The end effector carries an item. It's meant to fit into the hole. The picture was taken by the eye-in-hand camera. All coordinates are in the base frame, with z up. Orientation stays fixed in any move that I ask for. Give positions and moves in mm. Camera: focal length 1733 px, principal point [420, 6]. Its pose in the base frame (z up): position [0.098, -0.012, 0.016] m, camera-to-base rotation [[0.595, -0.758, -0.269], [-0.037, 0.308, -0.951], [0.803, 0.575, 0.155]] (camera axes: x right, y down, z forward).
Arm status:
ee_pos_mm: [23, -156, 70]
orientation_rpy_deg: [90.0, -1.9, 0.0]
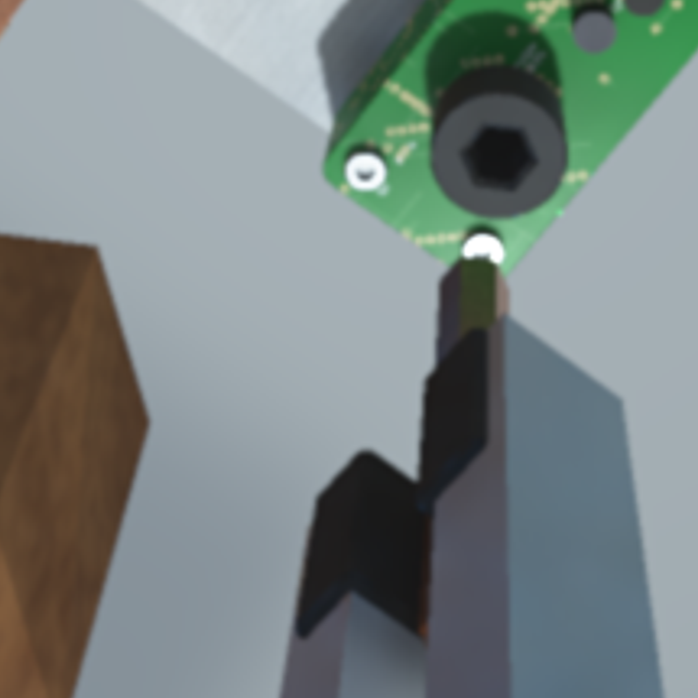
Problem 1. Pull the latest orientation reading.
[90.0, -1.9, 0.0]

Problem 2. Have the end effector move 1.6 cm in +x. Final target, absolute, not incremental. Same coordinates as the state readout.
[39, -156, 70]
